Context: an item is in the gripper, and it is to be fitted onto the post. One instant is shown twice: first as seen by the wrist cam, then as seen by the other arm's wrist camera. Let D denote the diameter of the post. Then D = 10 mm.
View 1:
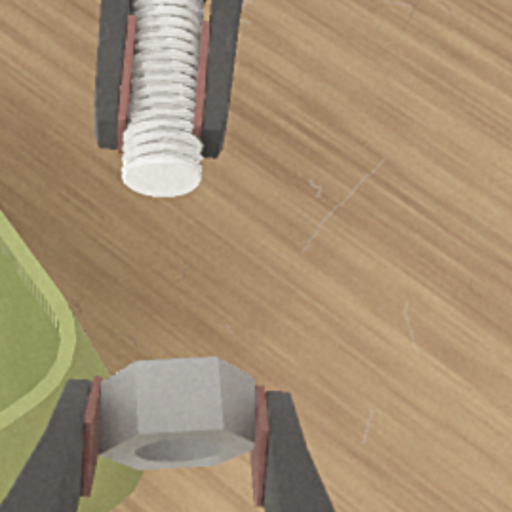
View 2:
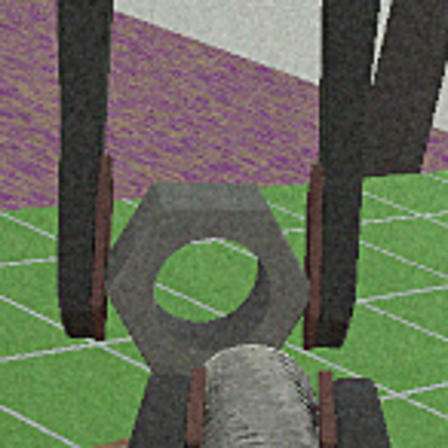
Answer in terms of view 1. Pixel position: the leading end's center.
(174, 380)
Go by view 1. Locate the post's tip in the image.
(161, 180)
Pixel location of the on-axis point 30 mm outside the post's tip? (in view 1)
(155, 412)
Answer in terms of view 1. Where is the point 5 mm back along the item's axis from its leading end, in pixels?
(177, 421)
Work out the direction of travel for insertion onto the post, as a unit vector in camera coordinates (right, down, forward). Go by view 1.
[0.02, -0.94, 0.33]
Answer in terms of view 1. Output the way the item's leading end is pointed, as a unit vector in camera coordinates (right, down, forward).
[-0.07, -0.95, 0.32]
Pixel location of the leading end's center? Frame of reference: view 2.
(212, 294)
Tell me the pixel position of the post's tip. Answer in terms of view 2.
(250, 402)
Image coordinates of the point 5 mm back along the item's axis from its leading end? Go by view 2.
(205, 278)
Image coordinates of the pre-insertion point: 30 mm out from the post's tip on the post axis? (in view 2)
(235, 285)
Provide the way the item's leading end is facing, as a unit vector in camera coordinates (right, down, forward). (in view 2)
[0.13, 0.31, -0.94]
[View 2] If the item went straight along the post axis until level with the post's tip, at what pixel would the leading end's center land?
(222, 398)
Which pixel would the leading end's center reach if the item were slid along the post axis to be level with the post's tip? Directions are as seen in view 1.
(179, 179)
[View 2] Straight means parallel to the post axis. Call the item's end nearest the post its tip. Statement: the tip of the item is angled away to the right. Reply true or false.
true
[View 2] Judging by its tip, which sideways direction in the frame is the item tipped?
Right
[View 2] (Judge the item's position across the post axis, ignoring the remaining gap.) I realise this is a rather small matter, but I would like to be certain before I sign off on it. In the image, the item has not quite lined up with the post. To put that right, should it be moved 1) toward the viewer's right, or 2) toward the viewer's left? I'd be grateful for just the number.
1
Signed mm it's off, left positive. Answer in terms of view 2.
2.1 mm
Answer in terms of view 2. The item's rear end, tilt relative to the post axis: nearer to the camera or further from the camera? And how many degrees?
0°
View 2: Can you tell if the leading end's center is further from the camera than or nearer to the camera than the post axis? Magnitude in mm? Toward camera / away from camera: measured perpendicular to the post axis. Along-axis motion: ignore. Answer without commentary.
0.6 mm nearer
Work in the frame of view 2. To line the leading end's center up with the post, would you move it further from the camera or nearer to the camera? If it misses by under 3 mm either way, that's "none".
none
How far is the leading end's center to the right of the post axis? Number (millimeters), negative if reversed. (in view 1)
2.2
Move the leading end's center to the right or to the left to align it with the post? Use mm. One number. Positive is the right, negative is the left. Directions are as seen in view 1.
-2.2
